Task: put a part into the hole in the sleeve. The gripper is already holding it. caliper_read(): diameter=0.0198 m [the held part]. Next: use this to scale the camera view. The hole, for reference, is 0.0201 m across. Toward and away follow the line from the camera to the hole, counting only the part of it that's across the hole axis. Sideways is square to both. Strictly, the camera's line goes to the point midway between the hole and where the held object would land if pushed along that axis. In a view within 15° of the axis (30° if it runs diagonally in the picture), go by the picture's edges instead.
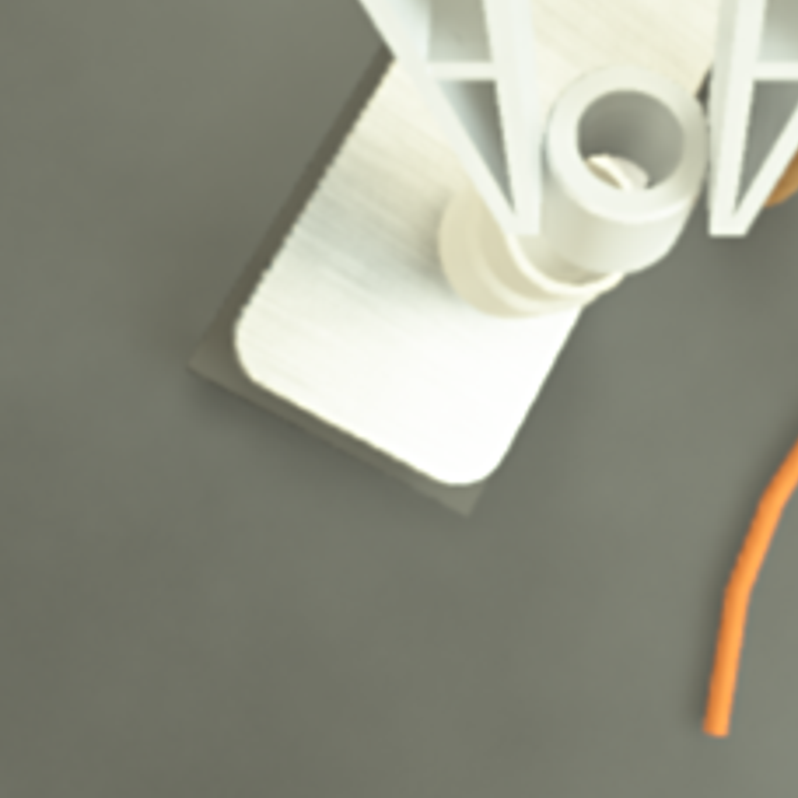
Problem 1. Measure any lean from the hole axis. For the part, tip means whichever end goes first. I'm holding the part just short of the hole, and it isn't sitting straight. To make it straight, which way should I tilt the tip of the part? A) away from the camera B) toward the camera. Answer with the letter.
B
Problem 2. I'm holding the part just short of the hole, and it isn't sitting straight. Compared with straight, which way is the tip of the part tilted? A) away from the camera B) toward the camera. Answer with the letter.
A
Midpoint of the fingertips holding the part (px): (624,183)
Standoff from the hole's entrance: 27.9 mm
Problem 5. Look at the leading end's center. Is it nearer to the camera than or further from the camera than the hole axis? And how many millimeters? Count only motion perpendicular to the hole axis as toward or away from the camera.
Nearer, 5.7 mm
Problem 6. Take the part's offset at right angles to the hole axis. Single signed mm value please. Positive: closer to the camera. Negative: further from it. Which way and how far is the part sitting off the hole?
5.7
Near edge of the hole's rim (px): (517,244)
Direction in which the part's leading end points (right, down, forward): [-0.15, 0.25, 0.96]
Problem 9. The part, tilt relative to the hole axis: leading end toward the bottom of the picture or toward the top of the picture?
Down
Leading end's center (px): (608,201)
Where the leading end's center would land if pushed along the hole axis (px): (540,229)
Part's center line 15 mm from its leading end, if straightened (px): (656,182)
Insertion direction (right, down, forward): [-0.39, 0.02, 0.92]
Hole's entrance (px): (574,221)
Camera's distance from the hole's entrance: 17.8 cm
